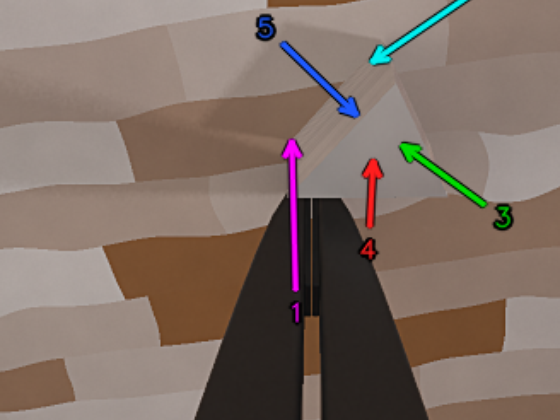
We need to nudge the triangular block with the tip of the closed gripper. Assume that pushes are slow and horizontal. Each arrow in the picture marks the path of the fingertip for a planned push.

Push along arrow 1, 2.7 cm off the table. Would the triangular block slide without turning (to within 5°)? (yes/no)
no
